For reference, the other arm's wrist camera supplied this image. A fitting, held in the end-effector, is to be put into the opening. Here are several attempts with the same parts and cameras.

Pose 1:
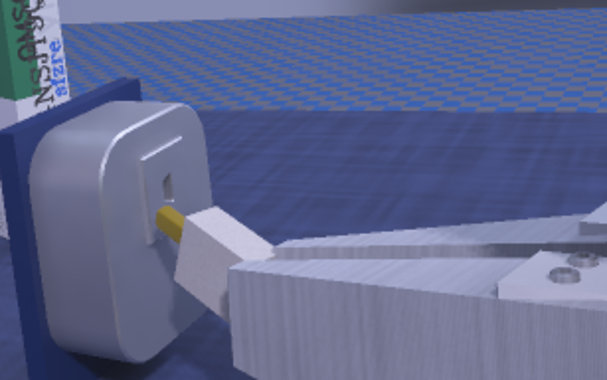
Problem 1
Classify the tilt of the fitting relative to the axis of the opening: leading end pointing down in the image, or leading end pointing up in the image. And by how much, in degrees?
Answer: 23° up
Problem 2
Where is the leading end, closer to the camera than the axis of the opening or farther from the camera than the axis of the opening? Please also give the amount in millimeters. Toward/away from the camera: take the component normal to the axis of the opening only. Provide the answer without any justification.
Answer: 10 mm closer
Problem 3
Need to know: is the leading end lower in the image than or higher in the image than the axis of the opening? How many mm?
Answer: 6 mm lower
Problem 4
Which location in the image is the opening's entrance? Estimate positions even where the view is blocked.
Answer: [168, 189]
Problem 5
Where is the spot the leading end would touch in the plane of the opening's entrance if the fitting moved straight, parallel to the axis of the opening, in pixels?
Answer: [138, 213]

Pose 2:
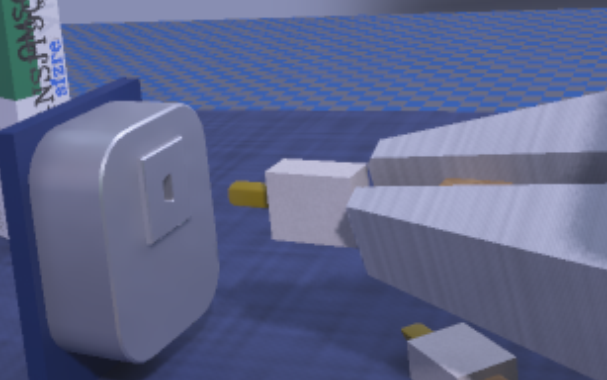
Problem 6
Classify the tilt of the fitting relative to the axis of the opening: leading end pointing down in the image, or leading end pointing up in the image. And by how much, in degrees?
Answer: 0°
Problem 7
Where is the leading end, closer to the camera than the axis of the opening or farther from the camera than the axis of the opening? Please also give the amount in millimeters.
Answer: 0 mm
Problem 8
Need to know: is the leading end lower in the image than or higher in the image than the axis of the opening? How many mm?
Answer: 0 mm
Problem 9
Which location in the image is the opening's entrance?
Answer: [168, 189]
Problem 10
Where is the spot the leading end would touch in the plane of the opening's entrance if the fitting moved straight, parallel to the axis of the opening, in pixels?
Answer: [168, 189]

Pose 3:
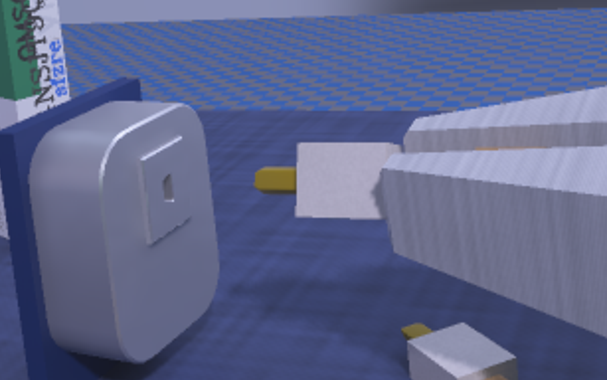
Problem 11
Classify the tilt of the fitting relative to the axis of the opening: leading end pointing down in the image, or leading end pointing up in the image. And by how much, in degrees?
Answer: 3° down
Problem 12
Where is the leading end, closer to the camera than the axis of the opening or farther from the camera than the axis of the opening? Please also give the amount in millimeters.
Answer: 3 mm closer
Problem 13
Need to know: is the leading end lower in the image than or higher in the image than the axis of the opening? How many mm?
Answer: 3 mm higher
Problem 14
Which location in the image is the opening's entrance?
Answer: [168, 189]
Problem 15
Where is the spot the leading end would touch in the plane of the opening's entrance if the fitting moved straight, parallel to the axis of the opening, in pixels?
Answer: [161, 173]

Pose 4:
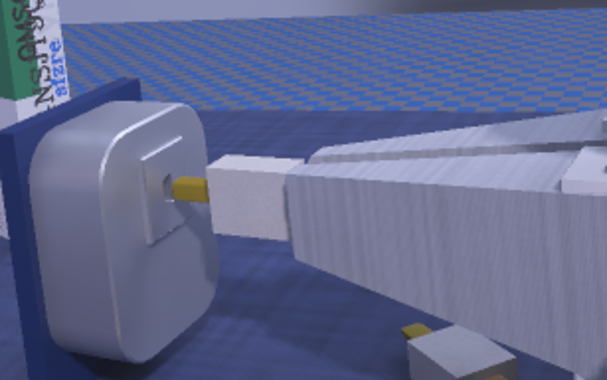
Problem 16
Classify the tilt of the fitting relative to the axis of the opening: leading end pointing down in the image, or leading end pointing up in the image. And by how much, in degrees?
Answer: 0°
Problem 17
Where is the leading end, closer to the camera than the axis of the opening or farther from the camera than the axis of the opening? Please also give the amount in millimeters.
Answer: 0 mm
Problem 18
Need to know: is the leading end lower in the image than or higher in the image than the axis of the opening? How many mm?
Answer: 0 mm
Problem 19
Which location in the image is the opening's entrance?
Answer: [168, 189]
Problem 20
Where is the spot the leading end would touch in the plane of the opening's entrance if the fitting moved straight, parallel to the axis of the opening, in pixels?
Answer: [168, 189]

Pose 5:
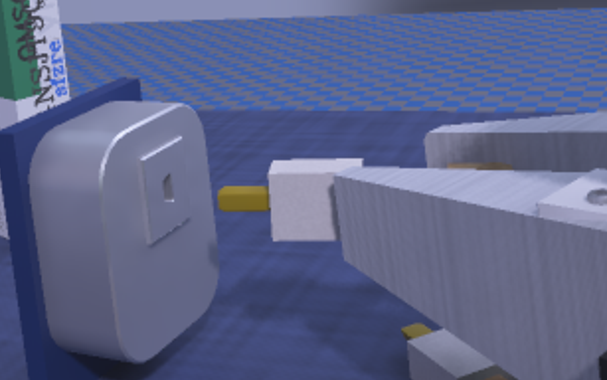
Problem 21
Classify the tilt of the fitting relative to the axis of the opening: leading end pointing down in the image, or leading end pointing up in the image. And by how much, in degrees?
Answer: 6° down
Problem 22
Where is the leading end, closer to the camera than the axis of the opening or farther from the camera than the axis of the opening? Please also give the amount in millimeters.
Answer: 3 mm closer
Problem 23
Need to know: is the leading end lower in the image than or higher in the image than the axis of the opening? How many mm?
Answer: 2 mm lower
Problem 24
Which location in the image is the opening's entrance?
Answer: [168, 189]
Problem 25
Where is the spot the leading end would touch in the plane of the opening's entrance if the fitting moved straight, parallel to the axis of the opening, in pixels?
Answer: [159, 195]

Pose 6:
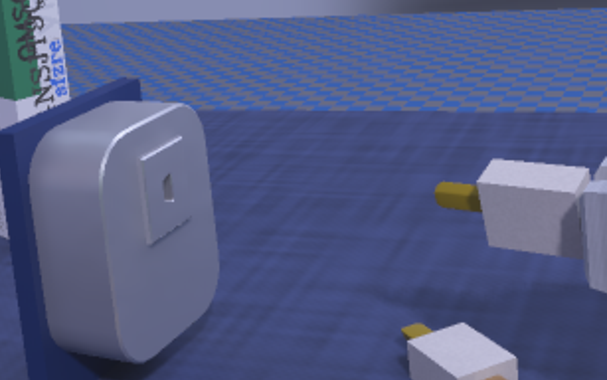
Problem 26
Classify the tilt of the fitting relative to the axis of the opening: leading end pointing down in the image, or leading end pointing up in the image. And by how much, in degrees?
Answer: 2° up
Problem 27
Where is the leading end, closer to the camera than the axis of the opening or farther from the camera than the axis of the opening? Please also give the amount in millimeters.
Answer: 9 mm farther
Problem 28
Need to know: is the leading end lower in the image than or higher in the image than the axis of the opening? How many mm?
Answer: 3 mm higher
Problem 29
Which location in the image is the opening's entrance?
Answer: [168, 189]
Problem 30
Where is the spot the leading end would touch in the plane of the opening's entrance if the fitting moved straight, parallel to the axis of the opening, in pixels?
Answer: [191, 176]

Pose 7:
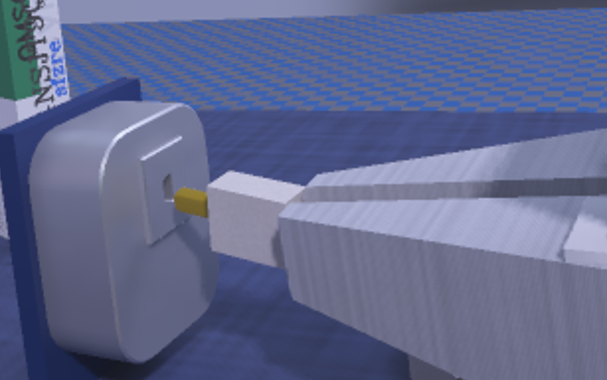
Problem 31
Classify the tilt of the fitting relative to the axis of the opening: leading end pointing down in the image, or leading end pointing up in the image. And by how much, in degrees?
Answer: 6° up
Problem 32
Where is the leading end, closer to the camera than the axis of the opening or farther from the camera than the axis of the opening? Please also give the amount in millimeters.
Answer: 3 mm closer
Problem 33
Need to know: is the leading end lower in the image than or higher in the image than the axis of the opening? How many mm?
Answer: 2 mm lower
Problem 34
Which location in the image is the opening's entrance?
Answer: [168, 189]
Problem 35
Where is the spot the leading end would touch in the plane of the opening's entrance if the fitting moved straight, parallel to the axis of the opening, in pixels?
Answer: [160, 198]

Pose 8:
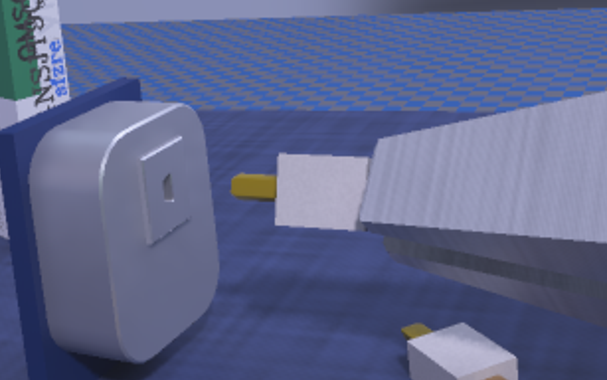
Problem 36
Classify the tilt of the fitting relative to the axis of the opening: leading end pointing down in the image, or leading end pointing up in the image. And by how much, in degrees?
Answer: 1° down
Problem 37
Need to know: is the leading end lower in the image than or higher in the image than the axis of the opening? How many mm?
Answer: 2 mm higher
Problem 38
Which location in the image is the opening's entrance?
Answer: [168, 189]
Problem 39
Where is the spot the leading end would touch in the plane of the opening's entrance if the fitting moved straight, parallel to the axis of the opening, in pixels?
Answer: [168, 181]
